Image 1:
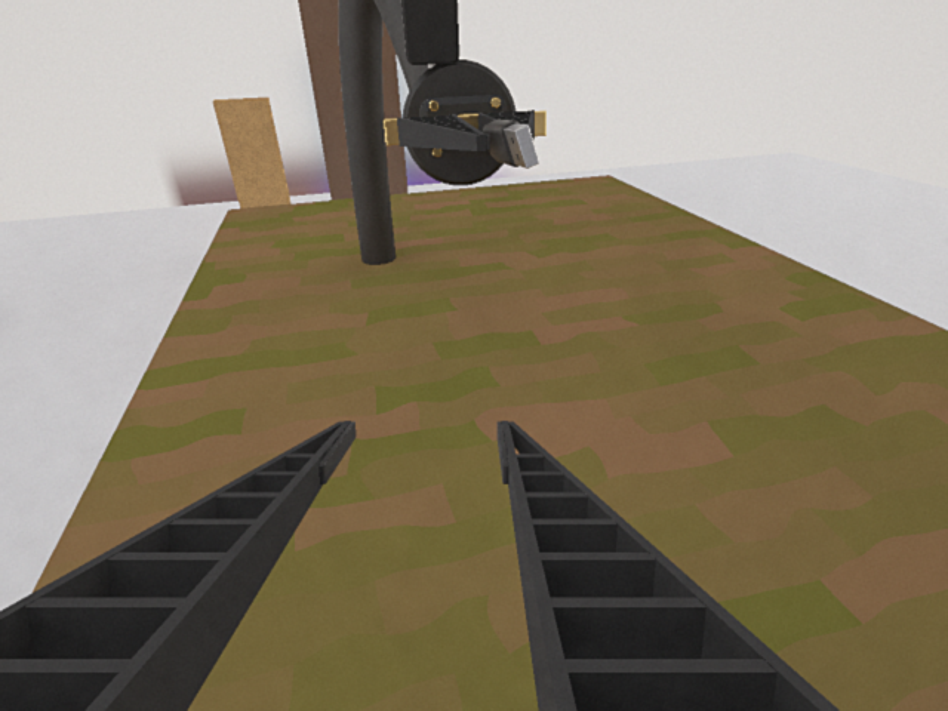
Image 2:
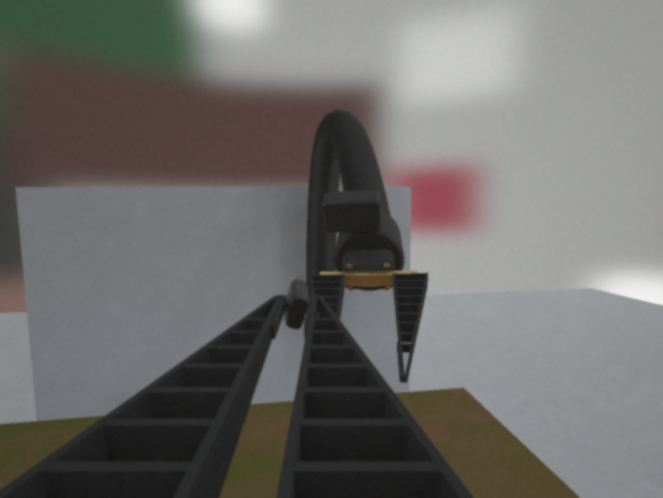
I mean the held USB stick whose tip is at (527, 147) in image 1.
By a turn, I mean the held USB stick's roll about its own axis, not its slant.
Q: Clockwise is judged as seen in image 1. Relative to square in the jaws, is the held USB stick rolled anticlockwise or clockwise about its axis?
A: Anticlockwise
